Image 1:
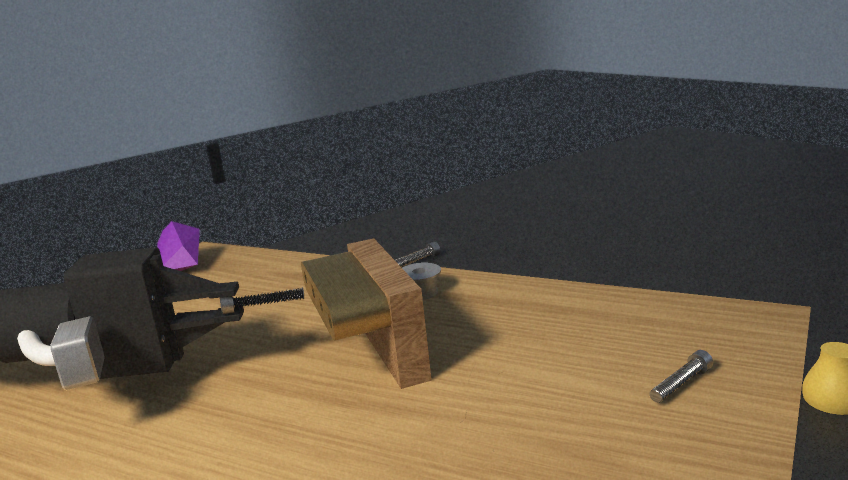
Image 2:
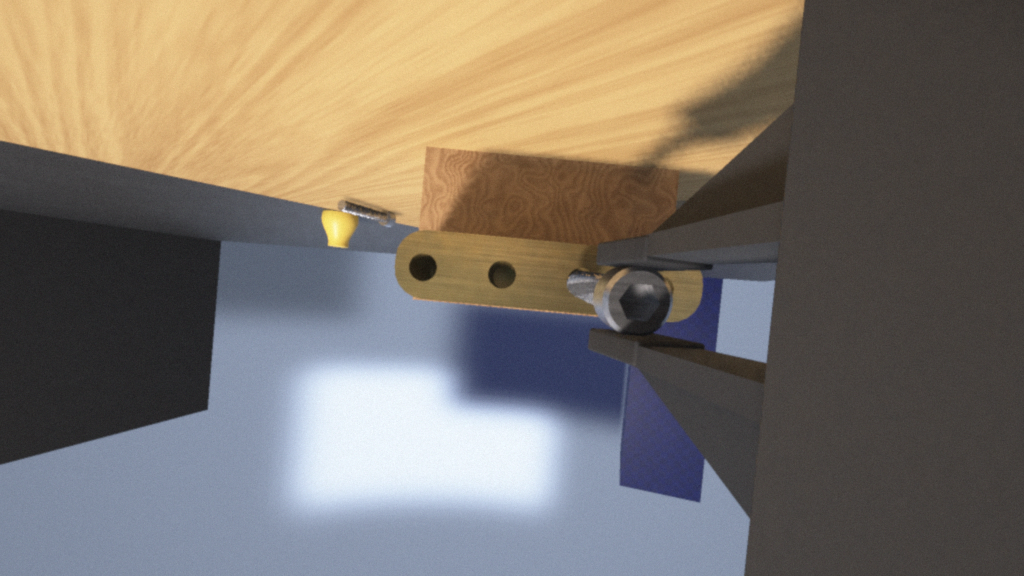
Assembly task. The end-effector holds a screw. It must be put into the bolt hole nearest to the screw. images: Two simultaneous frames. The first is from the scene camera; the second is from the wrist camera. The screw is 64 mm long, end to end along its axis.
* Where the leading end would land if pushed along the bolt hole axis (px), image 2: (576, 283)

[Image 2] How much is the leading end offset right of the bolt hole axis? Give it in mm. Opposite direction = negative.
-1.8
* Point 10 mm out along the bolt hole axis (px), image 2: (585, 281)
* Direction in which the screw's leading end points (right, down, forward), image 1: [0.96, -0.12, 0.27]
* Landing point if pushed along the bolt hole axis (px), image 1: (313, 290)
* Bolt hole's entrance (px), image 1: (313, 291)

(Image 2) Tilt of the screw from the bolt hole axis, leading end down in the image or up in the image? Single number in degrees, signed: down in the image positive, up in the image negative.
-4

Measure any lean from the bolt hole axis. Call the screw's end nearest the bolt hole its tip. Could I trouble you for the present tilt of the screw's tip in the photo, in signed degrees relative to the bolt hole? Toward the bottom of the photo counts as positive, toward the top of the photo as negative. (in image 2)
-4°
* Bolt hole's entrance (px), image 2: (580, 282)
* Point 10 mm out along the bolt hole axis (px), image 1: (300, 294)
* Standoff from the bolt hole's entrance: 7.7 mm

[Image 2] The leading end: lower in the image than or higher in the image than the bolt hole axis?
Lower

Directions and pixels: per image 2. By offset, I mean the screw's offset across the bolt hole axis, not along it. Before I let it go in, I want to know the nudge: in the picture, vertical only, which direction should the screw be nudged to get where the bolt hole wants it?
Up

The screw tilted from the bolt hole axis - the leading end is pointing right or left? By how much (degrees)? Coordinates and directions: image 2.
Left, 2 degrees

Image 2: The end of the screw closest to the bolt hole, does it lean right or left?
It leans left.
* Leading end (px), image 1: (303, 293)
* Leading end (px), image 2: (579, 283)
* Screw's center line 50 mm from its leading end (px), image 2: (619, 296)

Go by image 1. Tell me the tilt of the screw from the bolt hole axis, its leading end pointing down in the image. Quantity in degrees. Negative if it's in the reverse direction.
+5
